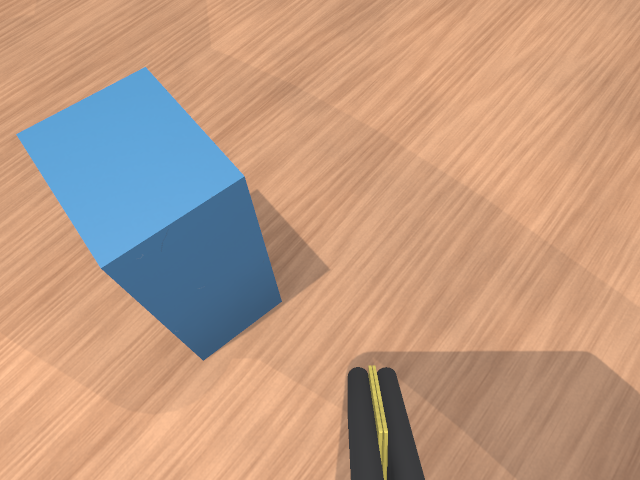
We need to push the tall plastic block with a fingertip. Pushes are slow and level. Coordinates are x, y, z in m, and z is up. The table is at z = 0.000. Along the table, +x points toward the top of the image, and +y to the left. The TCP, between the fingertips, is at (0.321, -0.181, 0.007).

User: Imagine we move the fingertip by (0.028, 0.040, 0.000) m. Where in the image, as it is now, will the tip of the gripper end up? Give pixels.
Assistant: (236, 299)

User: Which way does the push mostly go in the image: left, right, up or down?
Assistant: left

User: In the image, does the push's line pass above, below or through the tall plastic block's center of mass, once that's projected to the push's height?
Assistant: Through it

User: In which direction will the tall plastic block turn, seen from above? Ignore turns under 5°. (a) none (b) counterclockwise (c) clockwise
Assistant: a

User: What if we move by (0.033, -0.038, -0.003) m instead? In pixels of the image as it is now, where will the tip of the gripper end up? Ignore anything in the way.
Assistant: (486, 283)
